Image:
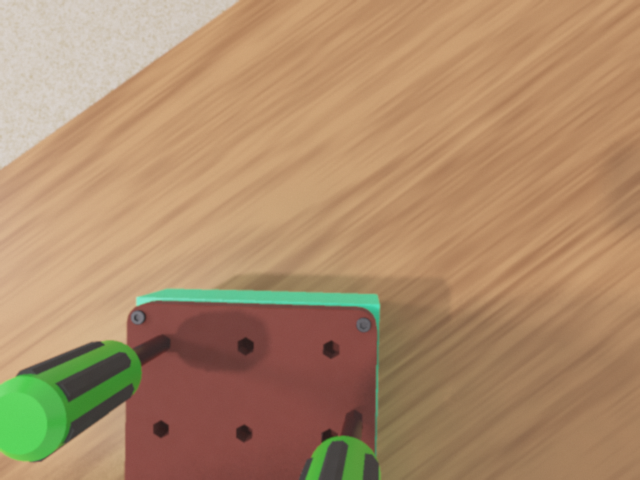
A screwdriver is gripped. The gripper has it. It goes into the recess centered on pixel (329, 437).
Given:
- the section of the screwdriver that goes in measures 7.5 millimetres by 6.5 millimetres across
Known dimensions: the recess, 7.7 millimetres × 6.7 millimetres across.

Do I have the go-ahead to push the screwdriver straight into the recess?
No. Swing the screwdriver's tail end 2 degrees right and 3 degrees away from the camera, pivoting on its tip. Move the screwdriver 0.009 m left and 0.010 m away from the camera. Then guide it straight in.
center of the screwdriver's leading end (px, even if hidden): (354, 418)
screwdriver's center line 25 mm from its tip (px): (350, 440)
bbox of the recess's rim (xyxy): [320, 428, 337, 446]
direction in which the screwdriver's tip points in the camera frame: [0.12, 0.04, 0.99]
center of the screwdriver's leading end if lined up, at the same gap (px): (328, 441)
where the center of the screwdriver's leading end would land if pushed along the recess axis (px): (354, 415)
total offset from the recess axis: 0.014 m
